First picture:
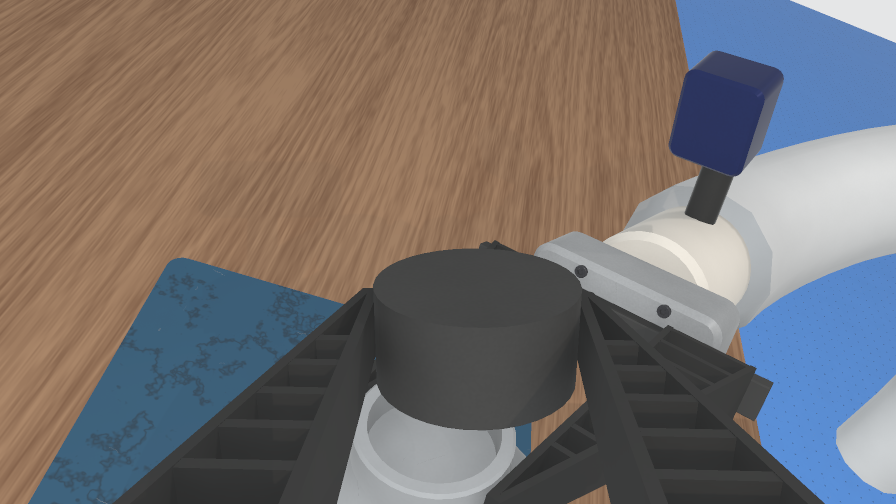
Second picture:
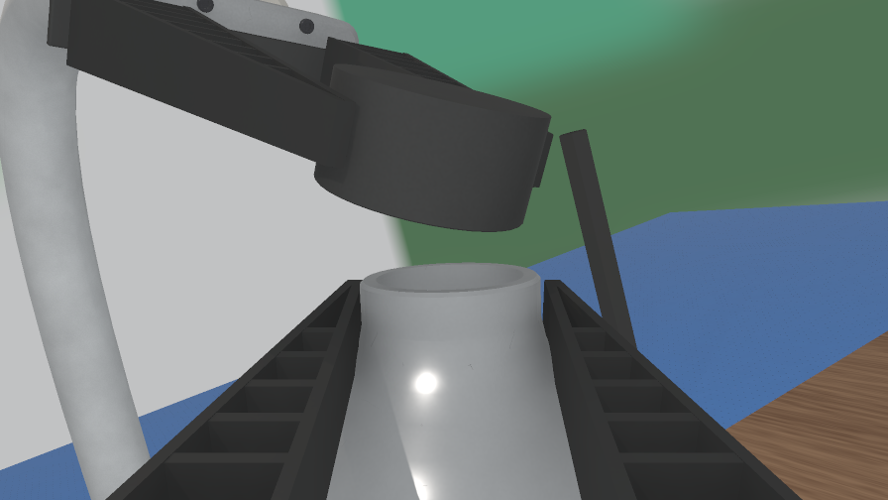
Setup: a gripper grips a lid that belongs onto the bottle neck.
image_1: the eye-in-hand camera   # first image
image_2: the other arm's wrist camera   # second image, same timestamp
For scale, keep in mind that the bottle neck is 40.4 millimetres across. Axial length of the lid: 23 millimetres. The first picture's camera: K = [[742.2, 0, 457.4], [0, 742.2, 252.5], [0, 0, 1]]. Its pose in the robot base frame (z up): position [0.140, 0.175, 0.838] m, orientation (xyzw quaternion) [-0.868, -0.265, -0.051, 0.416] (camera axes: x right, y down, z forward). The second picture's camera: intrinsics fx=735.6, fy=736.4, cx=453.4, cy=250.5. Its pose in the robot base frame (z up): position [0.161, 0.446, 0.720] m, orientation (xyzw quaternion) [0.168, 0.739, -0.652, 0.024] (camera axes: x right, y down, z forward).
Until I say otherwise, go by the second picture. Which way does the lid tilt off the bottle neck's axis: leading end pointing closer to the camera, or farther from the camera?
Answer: Farther

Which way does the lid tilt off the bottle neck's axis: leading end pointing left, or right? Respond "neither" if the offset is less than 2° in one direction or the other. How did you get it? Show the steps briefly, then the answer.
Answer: Leading end at (420, 196)
20 mm back along its center line: (440, 104)
If it were straight, that would be at (416, 101)
The difference has a component of 24.6 px right
At about 4.79 px/mm, that's 24.6 / 4.79 = 5.1 mm
Its rear end leans asin(5.1 / 20) = 15° that way, so its leading end points left
=> Left

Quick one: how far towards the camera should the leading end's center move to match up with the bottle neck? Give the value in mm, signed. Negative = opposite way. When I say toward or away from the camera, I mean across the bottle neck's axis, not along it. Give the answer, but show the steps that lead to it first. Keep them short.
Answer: The second picture: leading end at (420, 196), bottle neck at (449, 275)
The first picture: leading end at (475, 375), bottle neck at (435, 426)
Let g be the gap along the axis, d the offset away from the second picture's camera, and s the offset to the right in the second picture
s ≈ -5.9 mm
In the second picture it looks 17.2 mm out along the axis: 0.99 g + 0.17 d = 17.2
In the first picture it looks 12.8 mm out along the axis: 0.66 g - 0.65 d + 0.37 s = 12.8
Solving: g = 18.2 mm, d = -4.6 mm
=> -4.6
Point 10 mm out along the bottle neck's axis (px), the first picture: (439, 398)
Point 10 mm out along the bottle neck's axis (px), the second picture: (448, 231)
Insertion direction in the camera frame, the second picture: [0.04, 0.99, 0.13]
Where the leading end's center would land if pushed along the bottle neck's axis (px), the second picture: (423, 280)
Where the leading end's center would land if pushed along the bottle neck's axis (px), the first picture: (465, 428)
